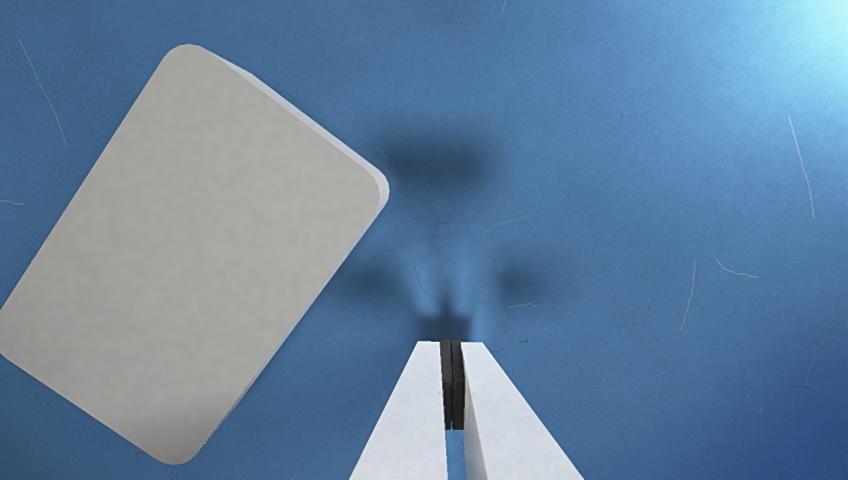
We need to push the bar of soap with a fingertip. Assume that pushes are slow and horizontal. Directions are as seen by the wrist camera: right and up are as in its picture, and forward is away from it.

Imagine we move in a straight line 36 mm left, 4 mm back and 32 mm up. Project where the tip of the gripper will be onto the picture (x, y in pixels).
(297, 228)

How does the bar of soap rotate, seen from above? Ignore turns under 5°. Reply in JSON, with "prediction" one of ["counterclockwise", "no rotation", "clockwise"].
{"prediction": "counterclockwise"}
